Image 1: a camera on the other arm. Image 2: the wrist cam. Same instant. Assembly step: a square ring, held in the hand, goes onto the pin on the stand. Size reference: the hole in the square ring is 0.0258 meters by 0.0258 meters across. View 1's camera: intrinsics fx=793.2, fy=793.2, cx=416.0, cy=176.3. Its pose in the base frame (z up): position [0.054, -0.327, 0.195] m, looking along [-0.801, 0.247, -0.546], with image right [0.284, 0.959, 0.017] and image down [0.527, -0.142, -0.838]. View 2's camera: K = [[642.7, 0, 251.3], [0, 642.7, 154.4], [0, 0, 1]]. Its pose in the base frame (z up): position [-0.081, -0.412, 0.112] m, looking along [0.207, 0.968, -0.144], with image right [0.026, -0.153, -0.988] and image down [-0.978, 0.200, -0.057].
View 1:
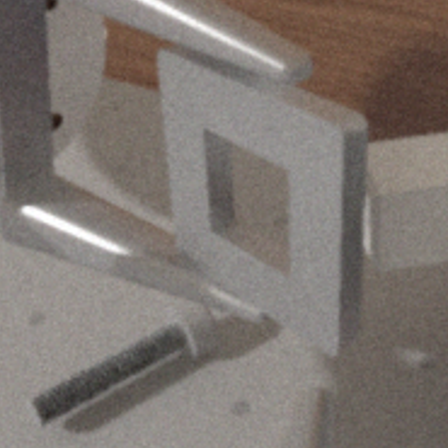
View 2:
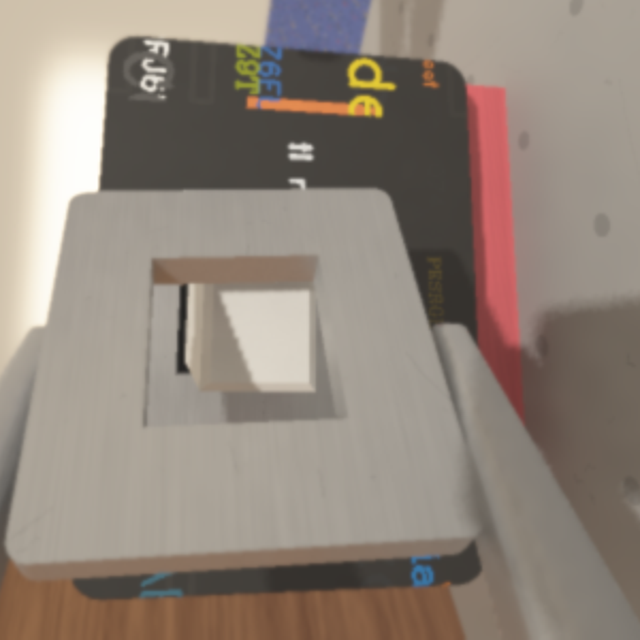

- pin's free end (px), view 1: (361, 208)
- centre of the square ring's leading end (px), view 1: (271, 190)
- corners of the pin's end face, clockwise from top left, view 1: (351, 155), (370, 198), (371, 263), (353, 218)
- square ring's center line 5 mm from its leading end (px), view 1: (253, 199)
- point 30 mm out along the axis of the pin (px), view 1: (224, 230)
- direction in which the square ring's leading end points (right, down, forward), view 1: [0.62, -0.35, 0.70]
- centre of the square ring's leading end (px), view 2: (238, 356)
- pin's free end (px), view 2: (261, 330)
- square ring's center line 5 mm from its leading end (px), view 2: (240, 338)
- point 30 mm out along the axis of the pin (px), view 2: (299, 345)
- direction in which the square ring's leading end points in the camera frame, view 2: [-0.06, 0.72, 0.69]
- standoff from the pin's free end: 19.1 mm
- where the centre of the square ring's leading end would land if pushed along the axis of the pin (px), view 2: (224, 345)
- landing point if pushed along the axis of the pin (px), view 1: (358, 178)
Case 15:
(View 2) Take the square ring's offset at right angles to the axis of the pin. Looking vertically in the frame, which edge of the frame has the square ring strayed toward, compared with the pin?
The bottom edge
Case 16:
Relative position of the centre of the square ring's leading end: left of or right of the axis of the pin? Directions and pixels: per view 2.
left
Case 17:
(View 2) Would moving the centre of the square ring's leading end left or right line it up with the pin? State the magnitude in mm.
6.6 mm right
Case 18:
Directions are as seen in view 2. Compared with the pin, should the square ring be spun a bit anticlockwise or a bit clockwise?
clockwise
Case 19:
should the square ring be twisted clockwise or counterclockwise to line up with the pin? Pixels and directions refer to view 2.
clockwise
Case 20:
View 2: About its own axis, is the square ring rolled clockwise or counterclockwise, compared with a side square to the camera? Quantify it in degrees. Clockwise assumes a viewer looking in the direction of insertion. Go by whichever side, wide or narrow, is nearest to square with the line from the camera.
8 deg counterclockwise
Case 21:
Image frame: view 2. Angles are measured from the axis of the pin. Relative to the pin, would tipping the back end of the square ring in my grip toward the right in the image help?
Yes
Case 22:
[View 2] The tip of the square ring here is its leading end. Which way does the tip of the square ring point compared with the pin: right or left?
Right
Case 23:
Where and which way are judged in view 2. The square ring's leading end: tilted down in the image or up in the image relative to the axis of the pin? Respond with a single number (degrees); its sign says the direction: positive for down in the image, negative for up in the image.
35
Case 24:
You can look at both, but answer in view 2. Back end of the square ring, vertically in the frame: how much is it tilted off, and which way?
35°, up
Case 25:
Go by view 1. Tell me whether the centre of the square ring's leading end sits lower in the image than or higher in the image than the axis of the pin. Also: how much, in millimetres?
6.8 mm higher
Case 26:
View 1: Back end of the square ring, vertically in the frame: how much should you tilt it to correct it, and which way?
15°, up
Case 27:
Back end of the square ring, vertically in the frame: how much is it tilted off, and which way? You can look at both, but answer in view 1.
15°, down
